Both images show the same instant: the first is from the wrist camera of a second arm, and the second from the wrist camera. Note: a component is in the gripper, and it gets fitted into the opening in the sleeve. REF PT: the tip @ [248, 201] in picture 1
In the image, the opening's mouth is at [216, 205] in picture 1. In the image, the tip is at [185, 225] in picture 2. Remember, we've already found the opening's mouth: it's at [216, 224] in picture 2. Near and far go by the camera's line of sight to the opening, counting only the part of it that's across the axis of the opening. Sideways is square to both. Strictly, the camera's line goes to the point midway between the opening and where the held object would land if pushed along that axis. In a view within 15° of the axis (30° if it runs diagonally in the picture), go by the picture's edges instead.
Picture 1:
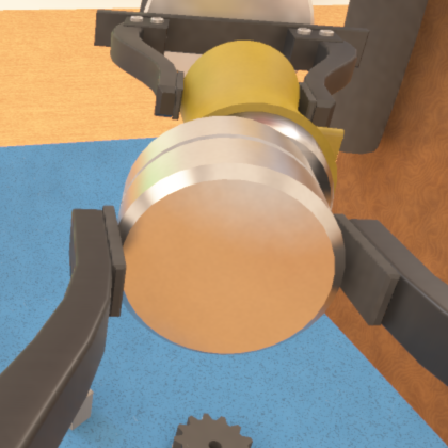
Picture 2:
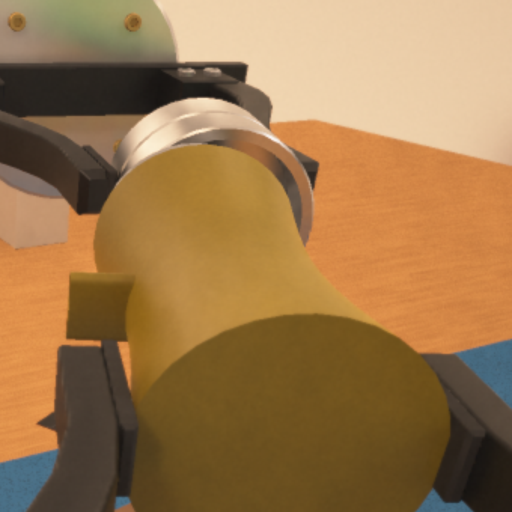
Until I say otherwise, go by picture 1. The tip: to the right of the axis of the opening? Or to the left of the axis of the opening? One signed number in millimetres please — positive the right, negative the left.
5.9
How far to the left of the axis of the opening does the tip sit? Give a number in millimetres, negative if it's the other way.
-5.9
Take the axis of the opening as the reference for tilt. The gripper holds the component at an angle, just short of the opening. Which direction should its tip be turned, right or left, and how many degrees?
Right, 2 degrees
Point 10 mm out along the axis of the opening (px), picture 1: [214, 183]
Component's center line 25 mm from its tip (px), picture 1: [243, 154]
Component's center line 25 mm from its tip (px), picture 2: [209, 283]
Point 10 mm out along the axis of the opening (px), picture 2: [229, 245]
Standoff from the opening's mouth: 2.3 mm
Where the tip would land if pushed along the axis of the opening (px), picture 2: [182, 221]
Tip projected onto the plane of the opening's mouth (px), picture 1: [249, 207]
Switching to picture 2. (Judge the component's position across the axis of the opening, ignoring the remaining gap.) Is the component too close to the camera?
Yes.
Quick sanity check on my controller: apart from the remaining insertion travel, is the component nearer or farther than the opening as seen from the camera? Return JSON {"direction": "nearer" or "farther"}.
{"direction": "nearer"}
